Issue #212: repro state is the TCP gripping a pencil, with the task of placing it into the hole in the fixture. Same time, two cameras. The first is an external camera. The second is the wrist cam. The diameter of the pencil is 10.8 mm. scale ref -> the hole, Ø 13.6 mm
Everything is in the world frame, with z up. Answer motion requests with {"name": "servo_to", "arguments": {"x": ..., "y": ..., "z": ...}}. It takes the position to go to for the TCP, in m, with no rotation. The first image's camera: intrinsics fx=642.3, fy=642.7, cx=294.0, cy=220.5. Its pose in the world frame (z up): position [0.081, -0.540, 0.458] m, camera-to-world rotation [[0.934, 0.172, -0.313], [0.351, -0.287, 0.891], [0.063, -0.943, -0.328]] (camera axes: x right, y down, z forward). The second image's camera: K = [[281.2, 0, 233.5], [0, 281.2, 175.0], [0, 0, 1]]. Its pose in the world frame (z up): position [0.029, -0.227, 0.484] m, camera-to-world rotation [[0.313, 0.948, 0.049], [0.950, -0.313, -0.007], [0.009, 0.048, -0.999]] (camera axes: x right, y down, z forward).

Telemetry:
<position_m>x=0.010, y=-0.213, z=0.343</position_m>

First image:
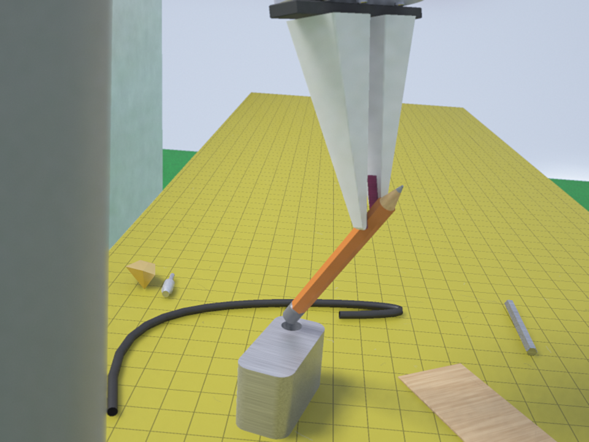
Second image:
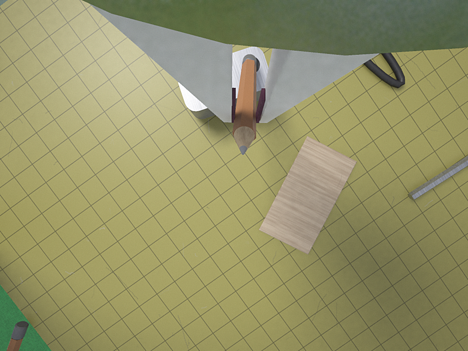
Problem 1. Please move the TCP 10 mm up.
{"name": "servo_to", "arguments": {"x": 0.010, "y": -0.213, "z": 0.353}}
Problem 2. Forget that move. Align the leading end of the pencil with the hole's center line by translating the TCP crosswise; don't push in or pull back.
{"name": "servo_to", "arguments": {"x": 0.011, "y": -0.211, "z": 0.343}}
